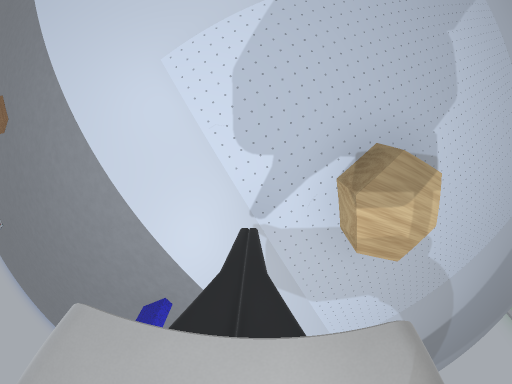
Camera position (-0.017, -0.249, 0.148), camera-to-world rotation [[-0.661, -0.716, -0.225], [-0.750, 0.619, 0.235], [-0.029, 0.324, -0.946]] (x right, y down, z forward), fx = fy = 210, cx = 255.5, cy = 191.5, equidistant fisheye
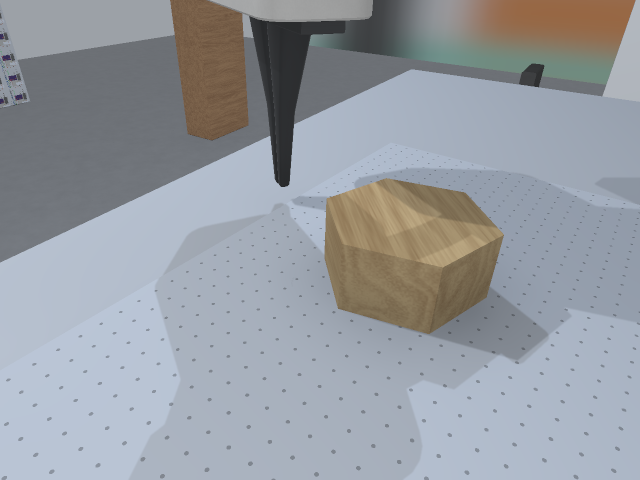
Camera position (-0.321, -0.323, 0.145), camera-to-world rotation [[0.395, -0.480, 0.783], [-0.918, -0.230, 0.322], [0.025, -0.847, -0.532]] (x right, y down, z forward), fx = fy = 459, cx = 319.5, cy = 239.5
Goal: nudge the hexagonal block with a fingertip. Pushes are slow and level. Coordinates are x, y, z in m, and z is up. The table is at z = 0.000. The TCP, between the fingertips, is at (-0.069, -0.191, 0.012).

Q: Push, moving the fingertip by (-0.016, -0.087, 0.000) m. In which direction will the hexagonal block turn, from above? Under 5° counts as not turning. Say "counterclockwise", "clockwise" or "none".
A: clockwise

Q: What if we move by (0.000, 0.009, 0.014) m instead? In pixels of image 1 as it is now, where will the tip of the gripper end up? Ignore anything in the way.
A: (238, 247)
